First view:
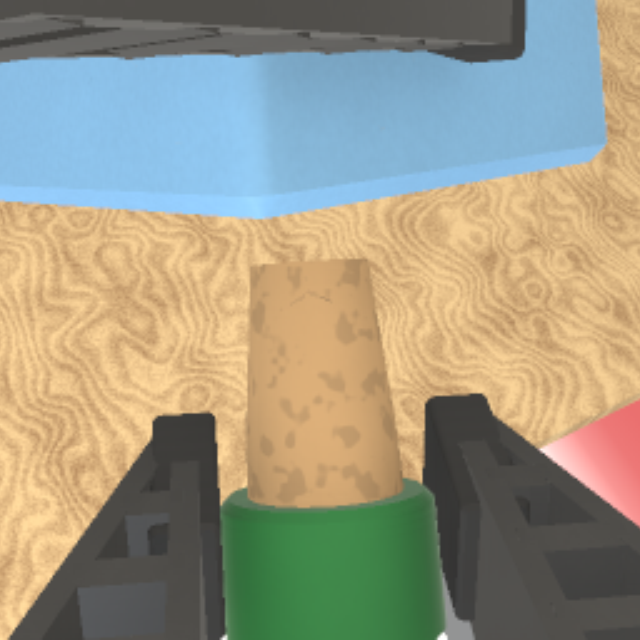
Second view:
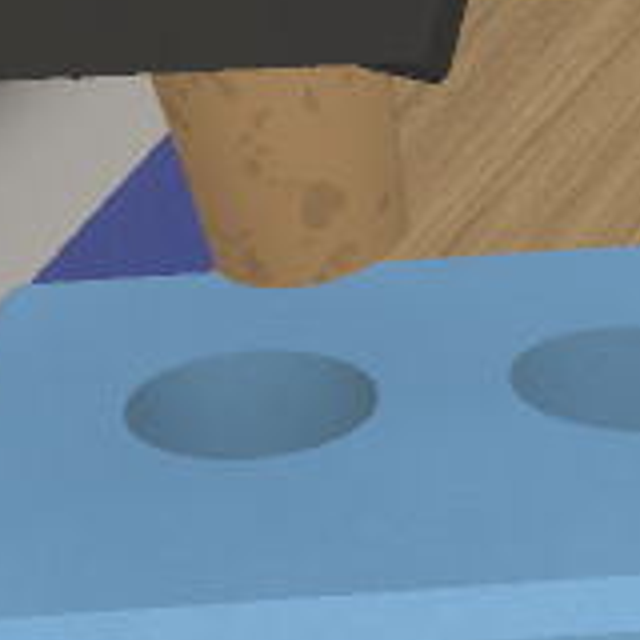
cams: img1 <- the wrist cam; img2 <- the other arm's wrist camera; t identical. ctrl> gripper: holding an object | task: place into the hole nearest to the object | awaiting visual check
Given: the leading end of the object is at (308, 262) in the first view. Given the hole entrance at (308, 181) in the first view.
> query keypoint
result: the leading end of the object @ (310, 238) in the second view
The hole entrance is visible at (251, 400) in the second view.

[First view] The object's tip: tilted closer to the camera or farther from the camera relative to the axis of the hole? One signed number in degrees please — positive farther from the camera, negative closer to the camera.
11
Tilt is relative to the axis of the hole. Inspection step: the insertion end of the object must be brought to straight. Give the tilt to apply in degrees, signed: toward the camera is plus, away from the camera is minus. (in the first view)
11°
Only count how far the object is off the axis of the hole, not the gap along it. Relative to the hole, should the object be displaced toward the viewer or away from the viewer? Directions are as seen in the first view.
Toward the viewer
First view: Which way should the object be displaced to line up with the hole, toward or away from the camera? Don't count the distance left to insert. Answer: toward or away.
toward
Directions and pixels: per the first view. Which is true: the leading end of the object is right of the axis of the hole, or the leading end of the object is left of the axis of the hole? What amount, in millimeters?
0.6 mm left
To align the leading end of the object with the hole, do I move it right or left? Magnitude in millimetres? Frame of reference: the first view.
0.6 mm right
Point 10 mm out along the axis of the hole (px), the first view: (314, 268)
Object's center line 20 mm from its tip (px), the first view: (321, 438)
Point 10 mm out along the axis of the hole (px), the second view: (242, 266)
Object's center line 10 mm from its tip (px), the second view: (283, 111)
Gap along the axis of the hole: 10.3 mm
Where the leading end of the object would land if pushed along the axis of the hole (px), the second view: (318, 373)
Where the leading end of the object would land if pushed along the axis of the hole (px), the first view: (303, 177)
